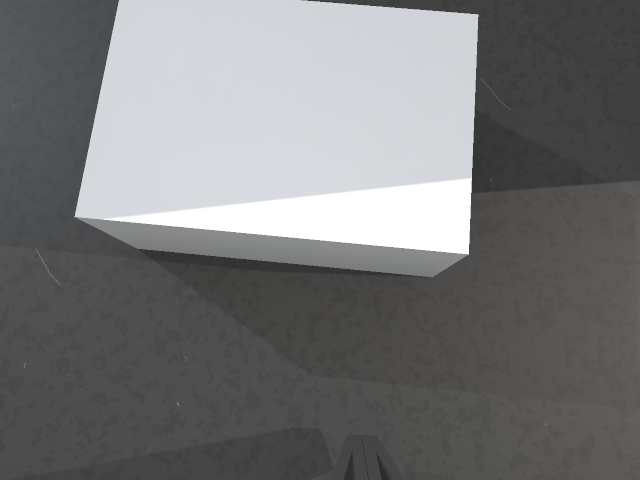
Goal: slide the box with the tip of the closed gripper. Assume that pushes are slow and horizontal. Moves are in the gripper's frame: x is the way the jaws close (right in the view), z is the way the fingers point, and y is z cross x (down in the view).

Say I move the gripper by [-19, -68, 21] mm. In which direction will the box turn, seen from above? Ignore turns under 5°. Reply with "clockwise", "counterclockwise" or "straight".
straight

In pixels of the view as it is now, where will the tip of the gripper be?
[298, 196]

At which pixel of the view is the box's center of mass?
[290, 143]

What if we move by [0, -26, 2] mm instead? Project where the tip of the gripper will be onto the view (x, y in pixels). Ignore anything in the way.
[363, 359]
